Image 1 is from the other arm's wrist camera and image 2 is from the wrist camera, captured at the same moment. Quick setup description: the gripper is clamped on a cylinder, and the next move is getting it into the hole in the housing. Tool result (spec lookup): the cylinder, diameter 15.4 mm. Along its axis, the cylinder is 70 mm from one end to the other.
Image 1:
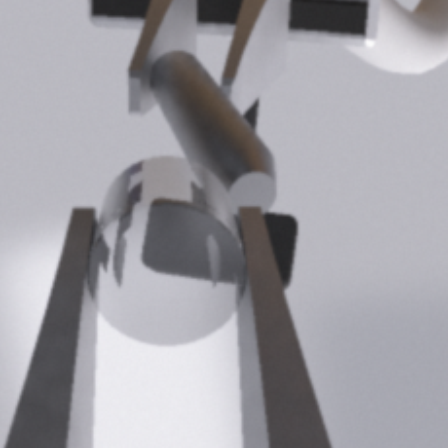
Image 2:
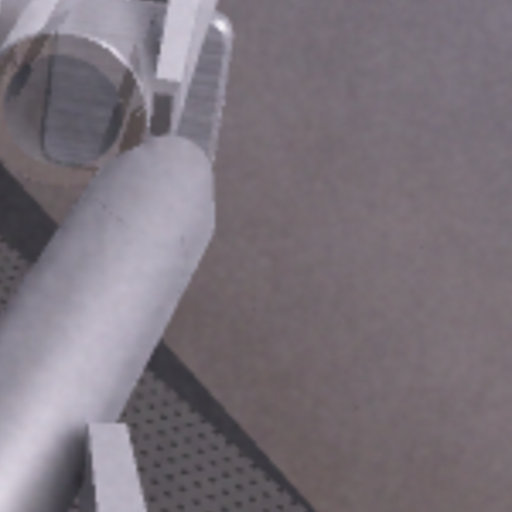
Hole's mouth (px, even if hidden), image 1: (166, 218)
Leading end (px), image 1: (252, 195)
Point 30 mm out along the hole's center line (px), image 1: (166, 167)
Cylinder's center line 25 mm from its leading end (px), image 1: (218, 143)
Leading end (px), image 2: (174, 169)
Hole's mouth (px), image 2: (62, 111)
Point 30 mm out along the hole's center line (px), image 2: (16, 214)
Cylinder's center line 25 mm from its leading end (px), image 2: (104, 288)
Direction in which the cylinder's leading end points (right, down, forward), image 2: [0.41, -0.56, 0.72]
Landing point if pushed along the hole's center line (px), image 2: (183, 131)
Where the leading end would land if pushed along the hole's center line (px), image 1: (260, 218)

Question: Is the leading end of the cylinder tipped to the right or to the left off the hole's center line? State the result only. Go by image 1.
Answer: Right

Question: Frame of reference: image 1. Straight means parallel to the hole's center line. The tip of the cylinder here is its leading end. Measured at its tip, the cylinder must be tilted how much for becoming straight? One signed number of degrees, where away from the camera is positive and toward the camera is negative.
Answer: -10°

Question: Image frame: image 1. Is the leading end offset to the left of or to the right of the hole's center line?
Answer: Right

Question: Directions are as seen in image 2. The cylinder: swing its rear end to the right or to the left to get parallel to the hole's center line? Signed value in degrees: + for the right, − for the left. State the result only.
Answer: 9
